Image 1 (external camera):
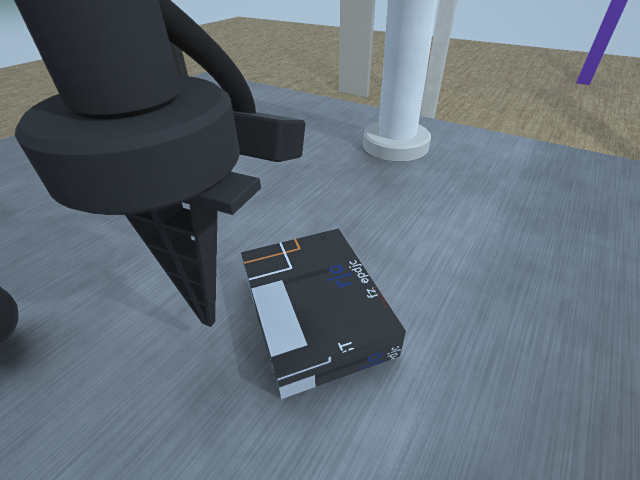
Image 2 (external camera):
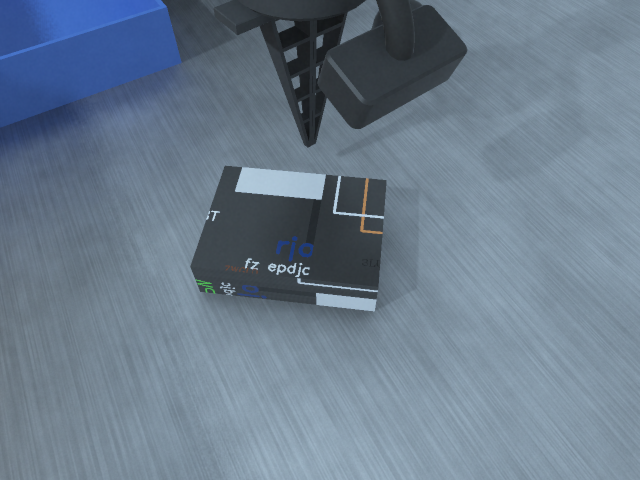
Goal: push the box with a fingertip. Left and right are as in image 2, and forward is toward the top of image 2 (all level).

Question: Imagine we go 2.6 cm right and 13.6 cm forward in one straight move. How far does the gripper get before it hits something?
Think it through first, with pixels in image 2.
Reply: Path of the gripper's tip: (309, 143) to (341, 38)
Height above the table: 2.5 cm to 2.5 cm
Nothing is in the way.
Answer: All the way
